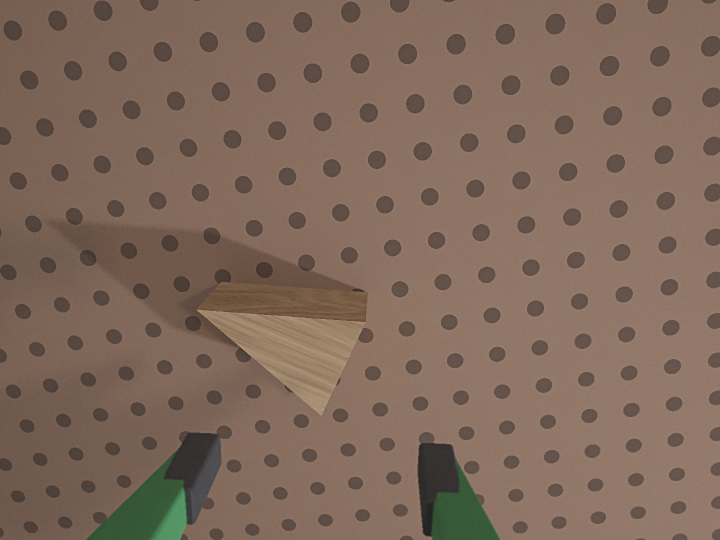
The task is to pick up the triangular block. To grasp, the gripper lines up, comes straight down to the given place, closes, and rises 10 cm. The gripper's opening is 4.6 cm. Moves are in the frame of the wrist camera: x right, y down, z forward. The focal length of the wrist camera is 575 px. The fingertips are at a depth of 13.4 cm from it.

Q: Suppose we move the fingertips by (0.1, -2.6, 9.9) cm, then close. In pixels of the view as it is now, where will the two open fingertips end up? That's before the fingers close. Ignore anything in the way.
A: (283, 309) and (396, 313)

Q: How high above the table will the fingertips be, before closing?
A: 1.4 cm

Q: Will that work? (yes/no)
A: no

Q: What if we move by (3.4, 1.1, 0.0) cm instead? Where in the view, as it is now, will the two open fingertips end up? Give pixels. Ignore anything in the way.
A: (364, 498) and (562, 507)
